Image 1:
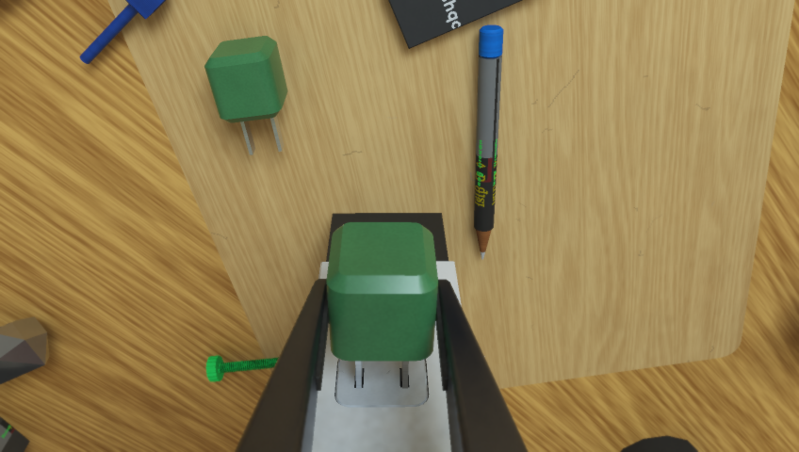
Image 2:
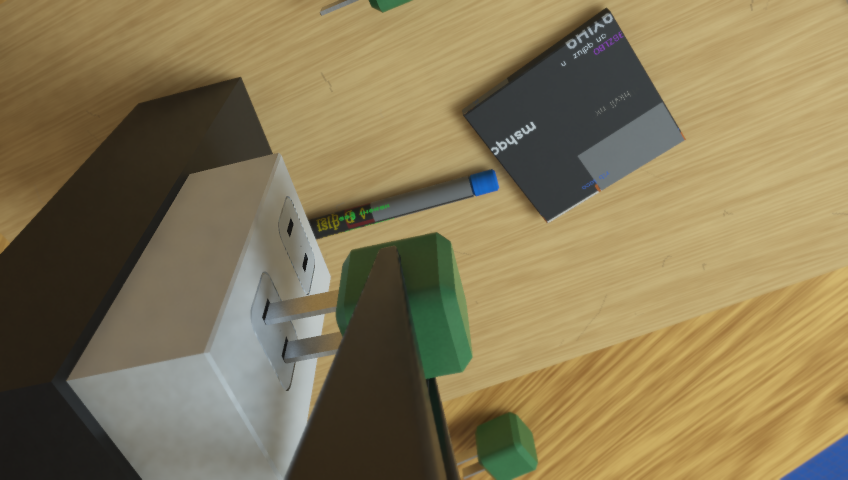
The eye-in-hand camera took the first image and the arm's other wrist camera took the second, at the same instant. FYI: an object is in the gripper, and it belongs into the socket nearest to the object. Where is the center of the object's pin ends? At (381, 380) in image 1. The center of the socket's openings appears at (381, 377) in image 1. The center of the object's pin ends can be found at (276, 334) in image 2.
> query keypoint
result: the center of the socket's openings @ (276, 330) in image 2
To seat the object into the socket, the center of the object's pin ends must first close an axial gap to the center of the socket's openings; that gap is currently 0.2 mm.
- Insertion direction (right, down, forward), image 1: [0.00, 0.83, 0.55]
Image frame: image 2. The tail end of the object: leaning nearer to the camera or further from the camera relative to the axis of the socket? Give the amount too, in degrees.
0 deg
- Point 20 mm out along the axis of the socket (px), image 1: (381, 324)
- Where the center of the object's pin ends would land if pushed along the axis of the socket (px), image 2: (275, 334)
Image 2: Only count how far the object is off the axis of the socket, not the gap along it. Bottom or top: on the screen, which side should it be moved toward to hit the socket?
top
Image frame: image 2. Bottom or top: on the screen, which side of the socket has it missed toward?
bottom
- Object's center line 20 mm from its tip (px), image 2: (355, 318)
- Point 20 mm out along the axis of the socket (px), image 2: (354, 314)
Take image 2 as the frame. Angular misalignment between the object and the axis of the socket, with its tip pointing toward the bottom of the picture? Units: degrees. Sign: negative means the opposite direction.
0
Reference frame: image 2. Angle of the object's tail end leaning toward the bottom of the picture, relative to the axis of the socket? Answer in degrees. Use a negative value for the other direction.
0
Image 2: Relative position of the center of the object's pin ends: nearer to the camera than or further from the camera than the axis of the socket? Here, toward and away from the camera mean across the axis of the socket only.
Nearer
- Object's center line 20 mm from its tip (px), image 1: (382, 327)
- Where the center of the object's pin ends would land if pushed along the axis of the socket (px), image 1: (381, 381)
